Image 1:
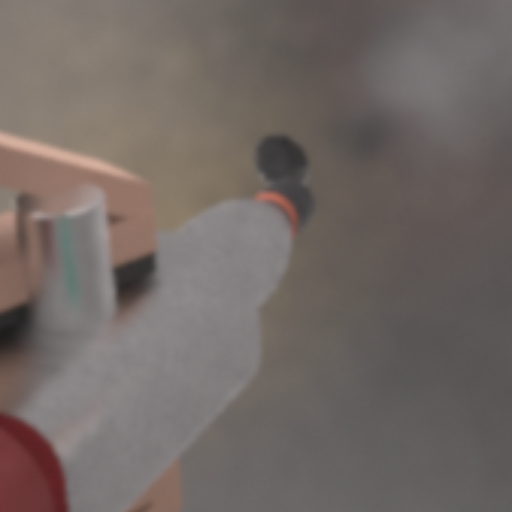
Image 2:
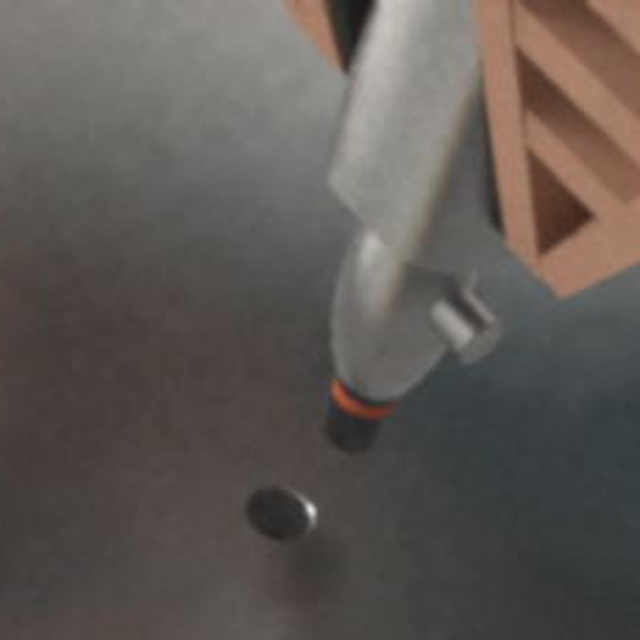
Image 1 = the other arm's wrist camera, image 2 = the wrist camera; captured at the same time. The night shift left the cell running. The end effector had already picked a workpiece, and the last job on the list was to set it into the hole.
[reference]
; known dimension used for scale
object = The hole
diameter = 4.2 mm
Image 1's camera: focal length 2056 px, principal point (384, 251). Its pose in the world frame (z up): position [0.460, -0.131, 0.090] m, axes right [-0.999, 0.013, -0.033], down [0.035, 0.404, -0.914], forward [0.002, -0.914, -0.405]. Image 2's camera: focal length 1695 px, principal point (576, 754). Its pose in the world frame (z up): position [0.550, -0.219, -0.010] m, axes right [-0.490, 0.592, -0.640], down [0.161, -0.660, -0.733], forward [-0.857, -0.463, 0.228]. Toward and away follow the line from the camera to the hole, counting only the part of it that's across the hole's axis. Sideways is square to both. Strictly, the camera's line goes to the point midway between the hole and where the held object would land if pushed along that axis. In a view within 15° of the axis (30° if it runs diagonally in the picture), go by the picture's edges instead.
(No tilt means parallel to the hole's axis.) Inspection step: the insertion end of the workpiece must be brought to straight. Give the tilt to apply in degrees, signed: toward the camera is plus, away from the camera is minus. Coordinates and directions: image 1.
2°

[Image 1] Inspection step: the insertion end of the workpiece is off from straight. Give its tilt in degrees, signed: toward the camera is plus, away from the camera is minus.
-2°

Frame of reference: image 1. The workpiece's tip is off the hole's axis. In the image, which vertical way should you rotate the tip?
Down

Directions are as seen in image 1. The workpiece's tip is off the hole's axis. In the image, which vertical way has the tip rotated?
Up

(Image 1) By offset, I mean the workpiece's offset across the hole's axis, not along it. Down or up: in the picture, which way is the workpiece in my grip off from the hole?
down

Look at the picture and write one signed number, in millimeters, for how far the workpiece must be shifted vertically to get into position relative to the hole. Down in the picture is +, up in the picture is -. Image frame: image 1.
-2.6 mm
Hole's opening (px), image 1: (281, 162)
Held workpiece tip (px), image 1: (291, 201)
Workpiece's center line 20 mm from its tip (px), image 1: (158, 324)
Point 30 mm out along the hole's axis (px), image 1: (58, 338)
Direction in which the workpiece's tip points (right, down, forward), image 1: [0.36, -0.39, 0.85]
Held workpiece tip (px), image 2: (349, 432)
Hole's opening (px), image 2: (279, 513)
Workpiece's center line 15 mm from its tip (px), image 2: (423, 237)
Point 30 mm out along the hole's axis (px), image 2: (406, 108)
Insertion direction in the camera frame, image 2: [-0.34, 0.54, 0.77]
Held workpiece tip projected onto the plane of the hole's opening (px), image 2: (327, 496)
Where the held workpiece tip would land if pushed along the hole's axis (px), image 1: (327, 171)

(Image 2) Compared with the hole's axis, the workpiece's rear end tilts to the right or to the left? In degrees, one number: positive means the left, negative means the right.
-1

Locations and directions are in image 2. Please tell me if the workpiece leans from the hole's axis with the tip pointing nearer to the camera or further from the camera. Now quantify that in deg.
2° nearer

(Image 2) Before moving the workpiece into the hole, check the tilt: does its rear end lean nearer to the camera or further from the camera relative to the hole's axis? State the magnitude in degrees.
2° further
